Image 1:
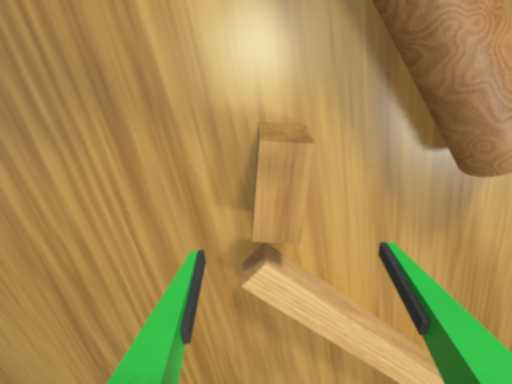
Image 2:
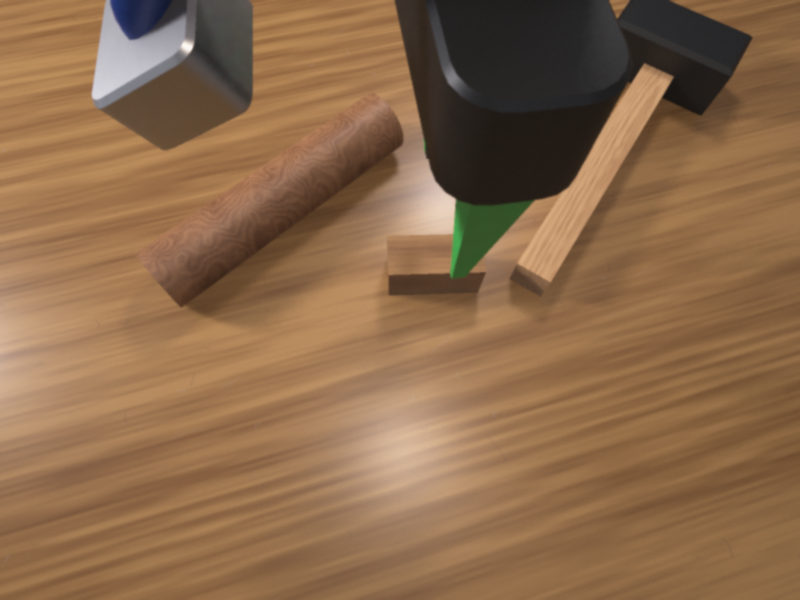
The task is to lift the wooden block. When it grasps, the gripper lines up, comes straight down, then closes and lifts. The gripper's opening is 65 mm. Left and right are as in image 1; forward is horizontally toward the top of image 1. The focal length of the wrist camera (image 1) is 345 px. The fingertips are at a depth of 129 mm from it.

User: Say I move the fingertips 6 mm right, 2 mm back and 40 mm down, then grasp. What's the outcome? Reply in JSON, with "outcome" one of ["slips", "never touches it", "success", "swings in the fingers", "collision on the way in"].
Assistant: {"outcome": "never touches it"}

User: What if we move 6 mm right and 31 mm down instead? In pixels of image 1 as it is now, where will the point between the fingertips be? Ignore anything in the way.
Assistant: (298, 209)

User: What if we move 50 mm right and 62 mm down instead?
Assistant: (373, 179)

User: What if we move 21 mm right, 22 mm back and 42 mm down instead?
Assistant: (321, 234)

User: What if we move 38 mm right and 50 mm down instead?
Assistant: (357, 190)

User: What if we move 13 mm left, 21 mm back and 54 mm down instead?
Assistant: (255, 221)

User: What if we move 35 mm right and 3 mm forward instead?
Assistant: (385, 245)

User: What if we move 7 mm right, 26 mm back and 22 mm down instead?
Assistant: (299, 266)

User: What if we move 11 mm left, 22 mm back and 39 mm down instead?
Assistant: (260, 239)
